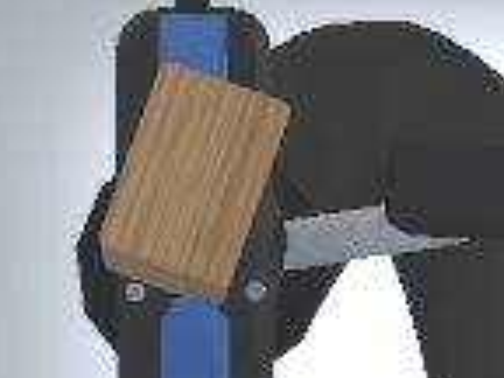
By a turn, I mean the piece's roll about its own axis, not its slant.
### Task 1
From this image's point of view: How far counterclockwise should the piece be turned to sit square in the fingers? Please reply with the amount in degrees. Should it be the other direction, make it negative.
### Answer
20
